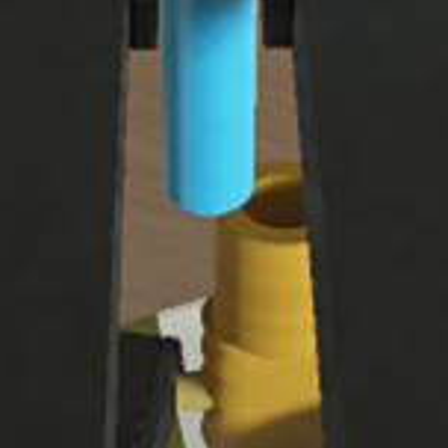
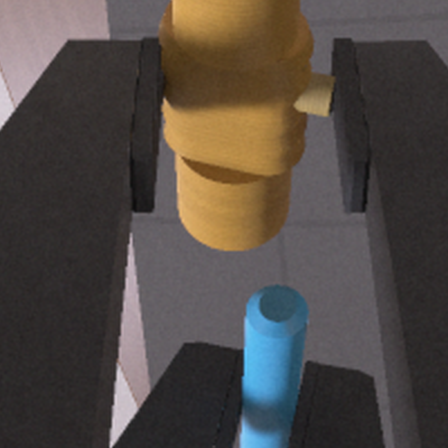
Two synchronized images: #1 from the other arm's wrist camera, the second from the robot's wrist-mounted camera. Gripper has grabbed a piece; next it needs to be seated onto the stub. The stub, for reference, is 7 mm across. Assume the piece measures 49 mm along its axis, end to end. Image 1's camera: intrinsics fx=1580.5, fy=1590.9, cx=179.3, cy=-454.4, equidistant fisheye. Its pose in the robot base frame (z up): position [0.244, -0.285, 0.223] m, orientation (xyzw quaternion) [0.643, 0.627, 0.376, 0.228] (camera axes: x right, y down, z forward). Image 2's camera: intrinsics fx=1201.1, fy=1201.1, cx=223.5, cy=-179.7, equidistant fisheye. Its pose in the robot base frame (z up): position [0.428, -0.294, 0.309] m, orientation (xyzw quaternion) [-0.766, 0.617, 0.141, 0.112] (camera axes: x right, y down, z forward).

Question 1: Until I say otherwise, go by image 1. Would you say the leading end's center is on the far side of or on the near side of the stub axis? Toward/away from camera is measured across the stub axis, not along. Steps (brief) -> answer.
Image 1: leading end at [284, 201], stub at [208, 198]
Image 2: leading end at [233, 205], stub at [277, 305]
Let g be the gap along the axis, d the offset away from image 1's camera, and s the offset to the right in image 1
s ≈ 6.3 mm
In image 1 it looks 0.3 mm out along the axis: 0.77 g - 0.63 d + 0.02 s = 0.3
In image 2 it looks 10.8 mm out along the axis: 0.49 g + 0.87 d + 0.06 s = 10.8
Solving: g = 6.9 mm, d = 8.1 mm
=> far side

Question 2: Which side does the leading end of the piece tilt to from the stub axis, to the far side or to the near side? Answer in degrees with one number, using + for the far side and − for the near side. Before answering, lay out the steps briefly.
Leading end at [284, 201]
30 mm back along its center line: [276, 435]
If it were straight, that would be at [276, 432]
The difference has a component of 2.4 px to the near side
At about 7.37 px/mm, that's 2.4 / 7.37 = 0.3 mm
Its back end leans asin(0.3 / 30) = 1° that way, so its leading end points to the far side
=> 1
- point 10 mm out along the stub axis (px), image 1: [208, 289]
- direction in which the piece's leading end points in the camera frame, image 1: [-0.01, -0.97, -0.26]
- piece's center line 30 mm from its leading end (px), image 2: [235, 27]
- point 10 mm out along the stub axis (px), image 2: [281, 260]
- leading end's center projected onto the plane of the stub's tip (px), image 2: [233, 238]
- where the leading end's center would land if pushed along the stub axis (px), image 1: [286, 138]

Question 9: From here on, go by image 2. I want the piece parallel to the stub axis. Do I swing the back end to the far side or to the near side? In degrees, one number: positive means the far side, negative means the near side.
1
